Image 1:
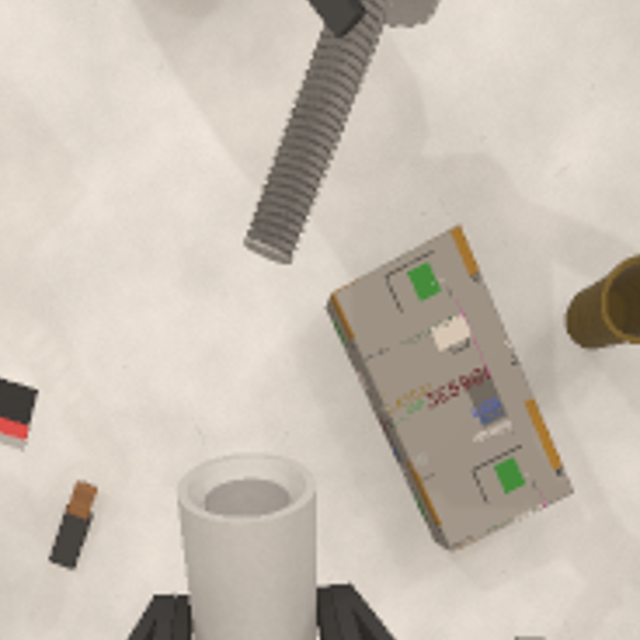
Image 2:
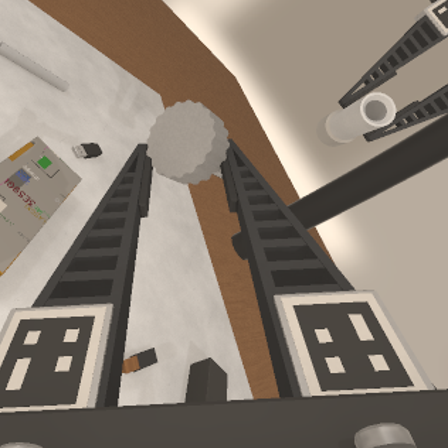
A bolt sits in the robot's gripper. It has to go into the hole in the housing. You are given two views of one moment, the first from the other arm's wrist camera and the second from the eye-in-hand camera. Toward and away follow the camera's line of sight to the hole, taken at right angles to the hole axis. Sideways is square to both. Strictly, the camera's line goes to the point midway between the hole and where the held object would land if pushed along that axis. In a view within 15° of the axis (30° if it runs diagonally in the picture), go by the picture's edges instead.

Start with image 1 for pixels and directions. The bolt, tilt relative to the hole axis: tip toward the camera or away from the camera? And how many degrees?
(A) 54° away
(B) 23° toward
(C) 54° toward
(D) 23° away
B
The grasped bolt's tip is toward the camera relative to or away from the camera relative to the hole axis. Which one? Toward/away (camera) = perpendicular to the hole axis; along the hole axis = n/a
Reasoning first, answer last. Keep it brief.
Image 1: tip at (266, 254), hole at (246, 485)
Image 2: tip at (248, 179), hole at (378, 109)
Let g be the gap along the axis, d the offset away from image 1's camera, and s the offset to the right in image 1
s ≈ 4.4 mm
In image 1 it looks 41.3 mm out along the axis: 0.87 g + 0.49 d - 0.01 s = 41.3
In image 2 it looks -53.7 mm out along the axis: 0.56 g - 0.82 d - 0.09 s = -53.7
Solving: g = 7.9 mm, d = 70.4 mm
Answer: Away
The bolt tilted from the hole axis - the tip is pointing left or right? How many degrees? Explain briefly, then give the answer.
Tip at (266, 254)
30 mm back along its center line: (333, 79)
If it were straight, that would be at (259, 52)
The difference has a component of 76.8 px right
At about 6.06 px/mm, that's 76.8 / 6.06 = 12.7 mm
Its back end leans asin(12.7 / 30) = 25° that way, so its tip points left
Answer: Left, 25°
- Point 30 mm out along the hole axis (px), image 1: (229, 205)
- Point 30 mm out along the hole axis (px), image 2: (426, 86)
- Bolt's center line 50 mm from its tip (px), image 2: (186, 142)
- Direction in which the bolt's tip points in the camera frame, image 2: [0.53, 0.27, 0.80]
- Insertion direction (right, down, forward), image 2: [0.01, 0.13, 0.99]
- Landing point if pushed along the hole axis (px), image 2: (245, 180)
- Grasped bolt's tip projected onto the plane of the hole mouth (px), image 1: (268, 299)
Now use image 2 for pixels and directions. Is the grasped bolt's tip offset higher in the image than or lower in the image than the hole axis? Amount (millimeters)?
Lower, 5.5 mm
